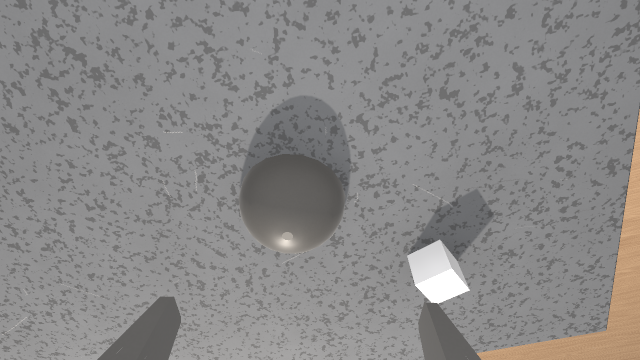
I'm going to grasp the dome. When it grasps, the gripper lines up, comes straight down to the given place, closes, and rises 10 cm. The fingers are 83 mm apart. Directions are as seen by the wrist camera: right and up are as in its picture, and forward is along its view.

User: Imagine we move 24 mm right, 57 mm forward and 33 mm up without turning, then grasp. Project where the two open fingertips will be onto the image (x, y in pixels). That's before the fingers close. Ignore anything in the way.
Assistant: (272, 200) and (435, 203)

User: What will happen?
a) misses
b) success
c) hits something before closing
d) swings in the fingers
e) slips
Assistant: c
